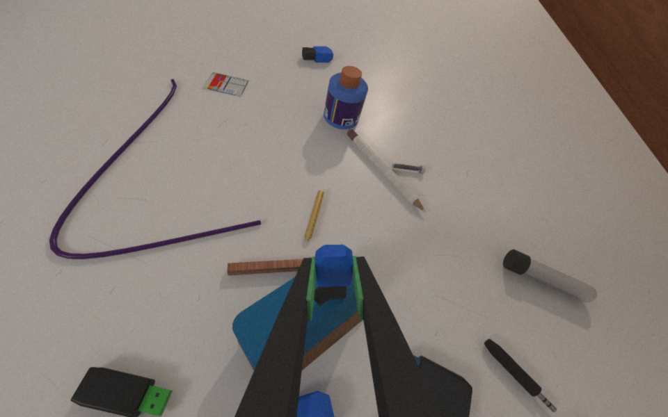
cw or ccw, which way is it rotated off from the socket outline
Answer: cw
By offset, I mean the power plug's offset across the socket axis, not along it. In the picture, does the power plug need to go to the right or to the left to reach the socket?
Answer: It needs to go to the left.
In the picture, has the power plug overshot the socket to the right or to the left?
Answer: It has overshot to the right.
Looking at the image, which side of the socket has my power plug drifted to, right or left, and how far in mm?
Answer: Right, 7.1 mm
